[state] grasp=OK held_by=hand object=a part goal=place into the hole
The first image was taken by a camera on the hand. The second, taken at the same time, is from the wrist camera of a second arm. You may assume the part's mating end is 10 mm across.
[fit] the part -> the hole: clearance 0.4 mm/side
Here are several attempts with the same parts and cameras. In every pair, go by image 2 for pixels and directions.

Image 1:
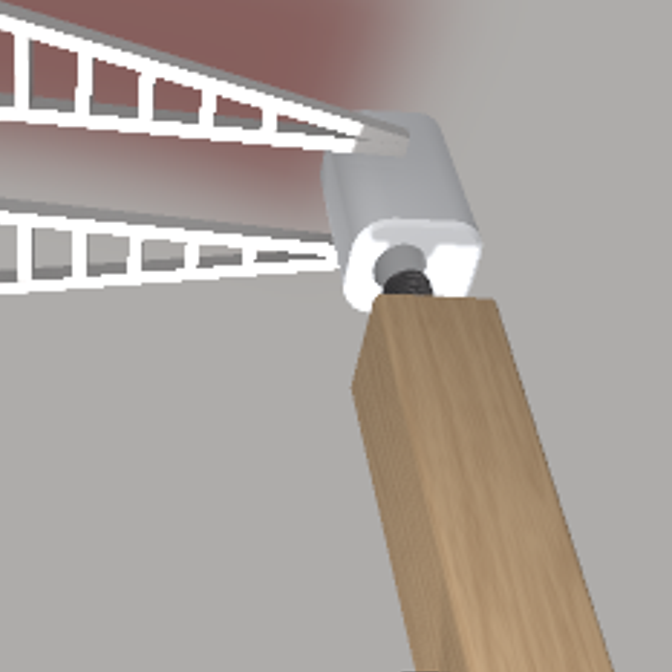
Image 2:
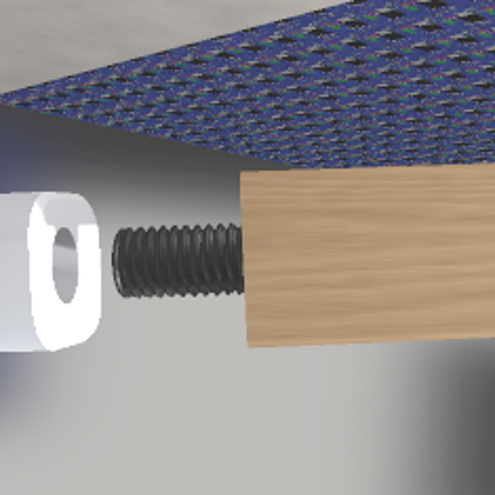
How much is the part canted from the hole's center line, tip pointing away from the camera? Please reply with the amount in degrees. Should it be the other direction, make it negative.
0
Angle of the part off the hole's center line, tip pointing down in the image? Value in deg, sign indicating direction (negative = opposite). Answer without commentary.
0

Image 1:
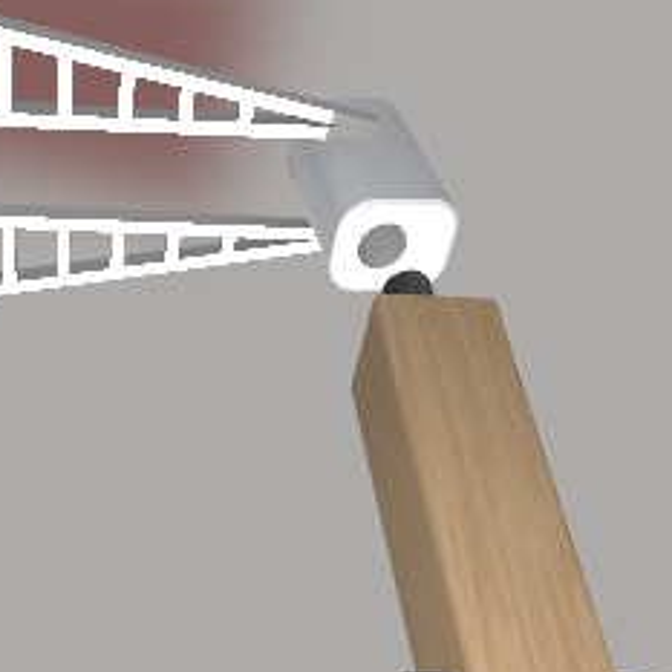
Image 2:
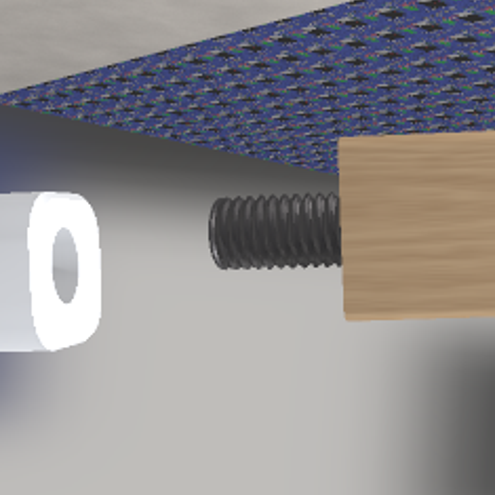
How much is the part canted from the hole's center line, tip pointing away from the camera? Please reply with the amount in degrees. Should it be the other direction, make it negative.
+6
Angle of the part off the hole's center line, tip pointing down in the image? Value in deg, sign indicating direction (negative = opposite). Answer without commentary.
0
